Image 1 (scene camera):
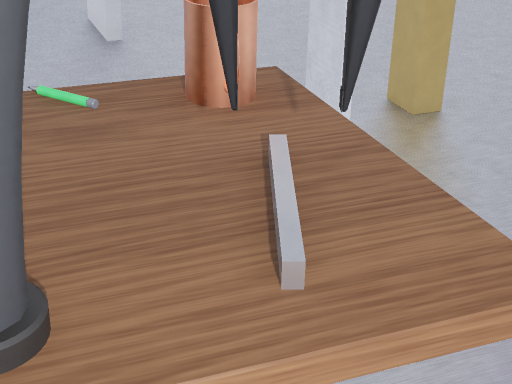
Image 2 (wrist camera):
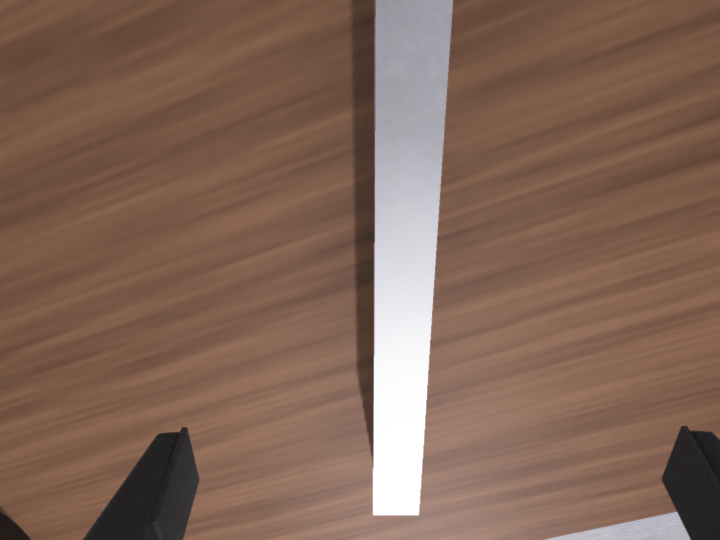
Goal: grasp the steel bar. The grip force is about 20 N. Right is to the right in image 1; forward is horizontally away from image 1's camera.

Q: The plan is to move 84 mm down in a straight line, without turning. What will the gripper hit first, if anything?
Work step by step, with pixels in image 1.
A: Path of the gripper's tip: (288, 108) to (284, 204)
Height above the table: 93 mm to 9 mm
Nothing is in the way.
Answer: Nothing
